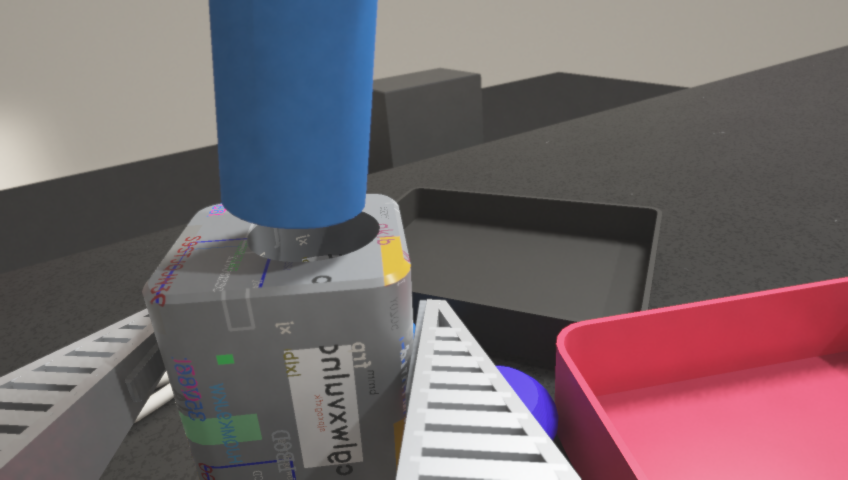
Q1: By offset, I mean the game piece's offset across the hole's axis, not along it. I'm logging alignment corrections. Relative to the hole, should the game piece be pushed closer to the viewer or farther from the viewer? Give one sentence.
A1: It should be pushed farther from the viewer.

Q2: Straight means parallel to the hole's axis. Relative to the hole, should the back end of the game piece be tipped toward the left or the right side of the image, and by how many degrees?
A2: Toward the left side, 7 degrees

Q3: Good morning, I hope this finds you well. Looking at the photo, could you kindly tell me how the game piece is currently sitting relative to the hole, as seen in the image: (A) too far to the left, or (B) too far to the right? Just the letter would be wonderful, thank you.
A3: A

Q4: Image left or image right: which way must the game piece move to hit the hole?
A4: Image right

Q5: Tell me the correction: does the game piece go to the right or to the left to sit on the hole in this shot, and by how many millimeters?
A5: To the right, 2.7 millimeters
